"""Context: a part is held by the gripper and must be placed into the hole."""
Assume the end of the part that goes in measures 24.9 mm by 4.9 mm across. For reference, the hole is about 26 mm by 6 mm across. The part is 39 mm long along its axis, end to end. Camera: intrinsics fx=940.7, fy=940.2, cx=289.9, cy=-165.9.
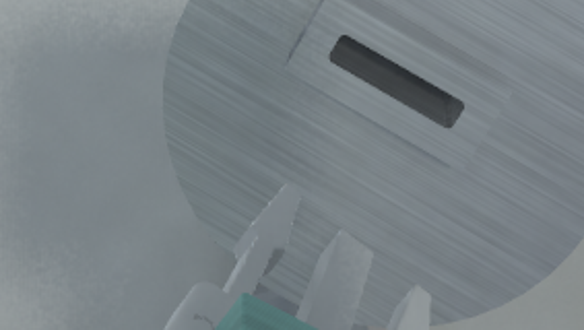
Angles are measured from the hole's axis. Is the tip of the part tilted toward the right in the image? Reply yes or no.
yes
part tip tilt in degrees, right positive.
7.7
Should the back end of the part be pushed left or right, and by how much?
Right, 7.7°
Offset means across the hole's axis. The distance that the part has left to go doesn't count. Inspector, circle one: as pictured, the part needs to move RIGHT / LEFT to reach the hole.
Right
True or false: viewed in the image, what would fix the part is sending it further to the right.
True
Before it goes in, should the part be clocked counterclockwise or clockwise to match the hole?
counterclockwise
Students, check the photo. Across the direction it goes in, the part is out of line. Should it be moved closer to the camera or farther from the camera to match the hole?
Closer
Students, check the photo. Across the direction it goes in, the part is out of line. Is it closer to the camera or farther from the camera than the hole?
Farther
